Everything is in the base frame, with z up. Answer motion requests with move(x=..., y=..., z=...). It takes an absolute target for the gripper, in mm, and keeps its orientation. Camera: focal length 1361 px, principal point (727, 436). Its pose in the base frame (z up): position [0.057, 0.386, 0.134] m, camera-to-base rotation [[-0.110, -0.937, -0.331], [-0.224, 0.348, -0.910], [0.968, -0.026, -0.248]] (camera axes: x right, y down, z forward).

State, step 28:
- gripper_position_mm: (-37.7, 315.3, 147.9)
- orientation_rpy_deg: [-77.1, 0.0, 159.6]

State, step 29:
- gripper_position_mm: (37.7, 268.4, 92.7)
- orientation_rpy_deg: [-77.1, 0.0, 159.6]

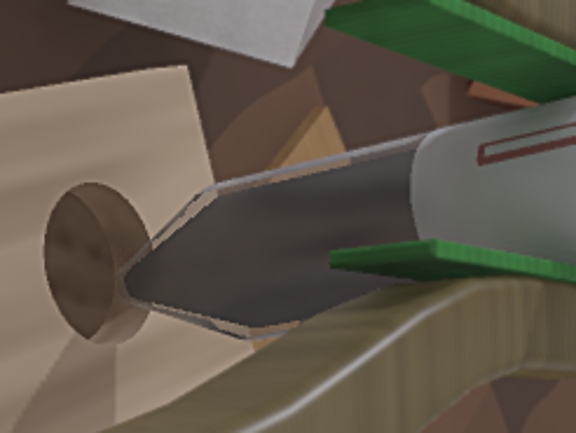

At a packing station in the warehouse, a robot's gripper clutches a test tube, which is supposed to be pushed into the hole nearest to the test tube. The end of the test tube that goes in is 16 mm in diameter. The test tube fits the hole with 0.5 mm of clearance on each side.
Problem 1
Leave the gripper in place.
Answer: move(x=37.7, y=268.4, z=92.7)
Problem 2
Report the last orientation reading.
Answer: [-77.1, 0.0, 159.6]
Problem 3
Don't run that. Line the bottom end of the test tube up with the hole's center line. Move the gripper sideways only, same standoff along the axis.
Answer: move(x=40.1, y=268.6, z=92.7)
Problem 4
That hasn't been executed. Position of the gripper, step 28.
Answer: (-37.7, 315.3, 147.9)
